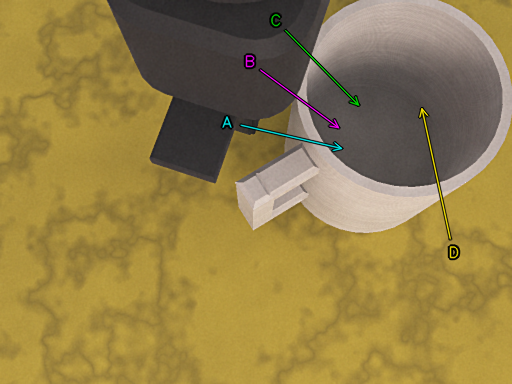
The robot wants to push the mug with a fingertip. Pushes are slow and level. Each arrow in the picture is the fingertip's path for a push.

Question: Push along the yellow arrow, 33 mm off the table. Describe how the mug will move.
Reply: It slides, and turns counterclockwise by about 50° (seen from above).
